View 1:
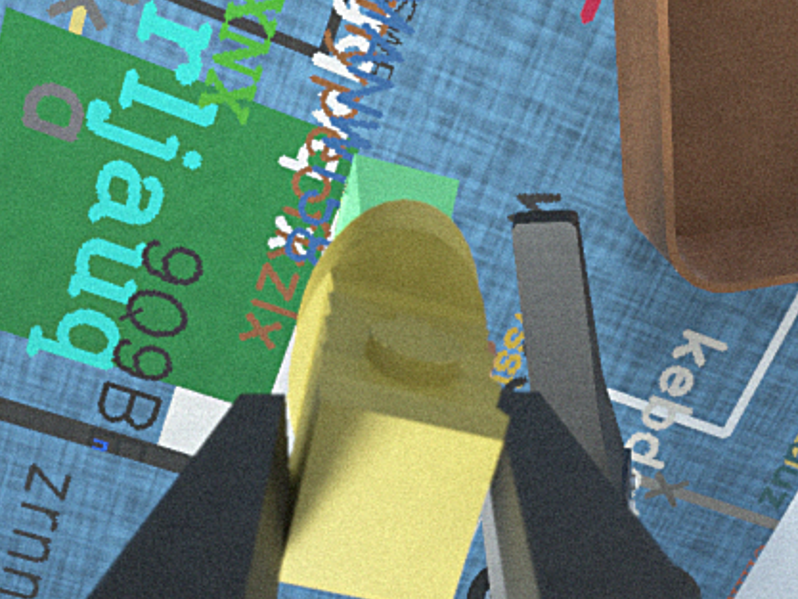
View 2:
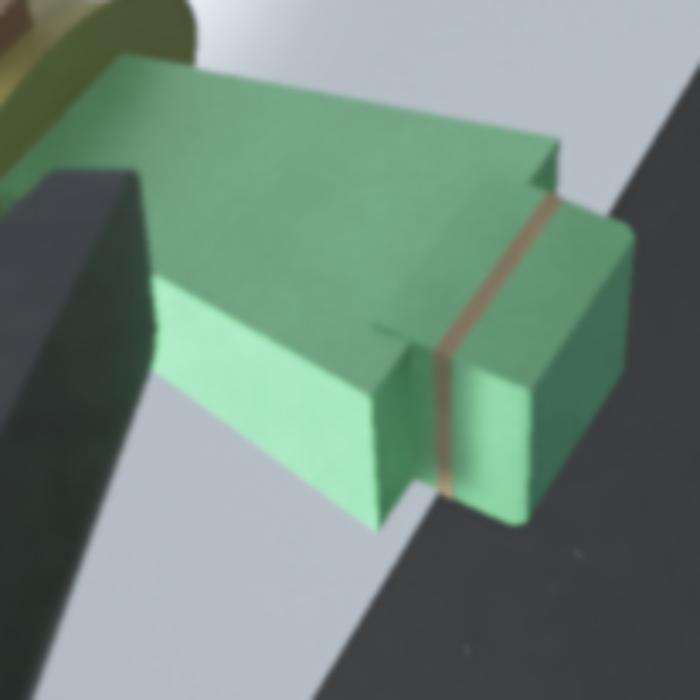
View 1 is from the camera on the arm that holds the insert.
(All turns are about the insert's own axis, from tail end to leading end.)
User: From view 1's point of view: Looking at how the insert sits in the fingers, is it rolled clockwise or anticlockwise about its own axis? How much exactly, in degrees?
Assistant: Clockwise, 14°
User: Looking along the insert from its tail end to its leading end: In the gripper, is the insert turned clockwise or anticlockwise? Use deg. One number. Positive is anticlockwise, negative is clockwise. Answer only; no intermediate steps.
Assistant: -14
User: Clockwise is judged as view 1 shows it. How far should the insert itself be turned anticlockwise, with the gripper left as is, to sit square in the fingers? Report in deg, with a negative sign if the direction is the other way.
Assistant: 14
